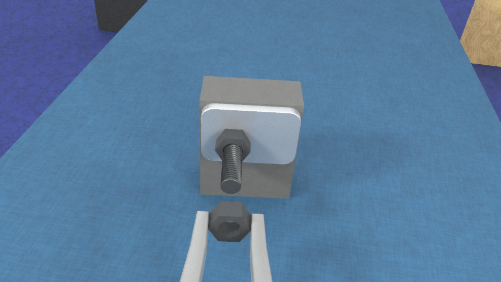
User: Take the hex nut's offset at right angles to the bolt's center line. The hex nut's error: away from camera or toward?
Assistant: Toward the camera.

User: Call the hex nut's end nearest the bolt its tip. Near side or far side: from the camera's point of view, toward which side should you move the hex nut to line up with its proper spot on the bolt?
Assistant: Far side
